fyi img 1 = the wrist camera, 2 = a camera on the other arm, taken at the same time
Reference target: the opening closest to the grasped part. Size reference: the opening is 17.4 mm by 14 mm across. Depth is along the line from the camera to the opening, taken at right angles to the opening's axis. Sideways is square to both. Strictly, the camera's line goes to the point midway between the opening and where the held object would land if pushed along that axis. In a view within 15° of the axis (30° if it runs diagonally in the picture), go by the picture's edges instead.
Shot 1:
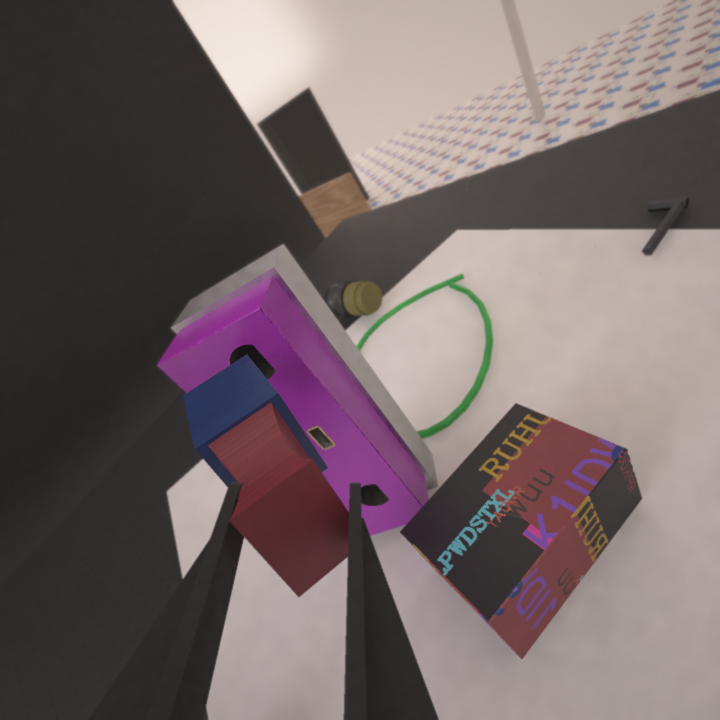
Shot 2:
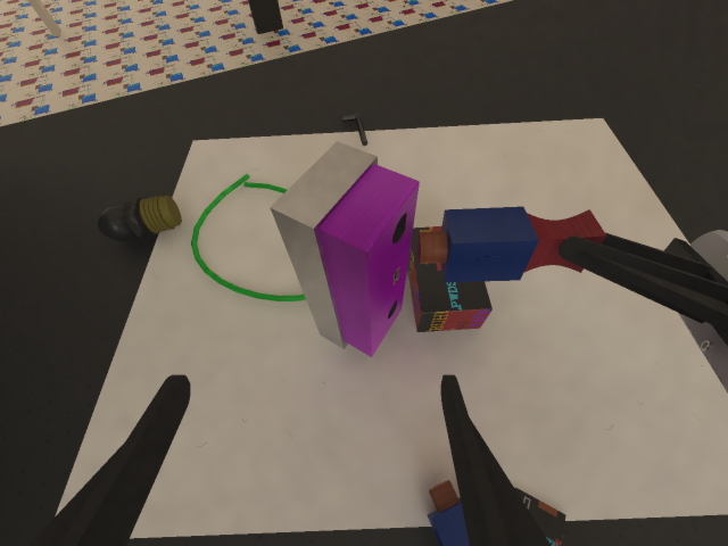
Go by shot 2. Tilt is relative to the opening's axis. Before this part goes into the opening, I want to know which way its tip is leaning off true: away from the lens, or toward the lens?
Toward the lens
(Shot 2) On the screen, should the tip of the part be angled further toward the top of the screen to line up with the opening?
Yes
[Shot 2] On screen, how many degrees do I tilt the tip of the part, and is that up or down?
26.1°, up
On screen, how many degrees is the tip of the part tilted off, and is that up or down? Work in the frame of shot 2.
26.1°, down
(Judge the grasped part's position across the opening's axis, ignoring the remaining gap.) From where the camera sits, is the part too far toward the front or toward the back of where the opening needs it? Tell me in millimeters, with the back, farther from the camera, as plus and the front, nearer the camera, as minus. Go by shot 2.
-3.3 mm
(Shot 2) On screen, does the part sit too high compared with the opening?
No
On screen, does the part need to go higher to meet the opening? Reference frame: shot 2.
Yes
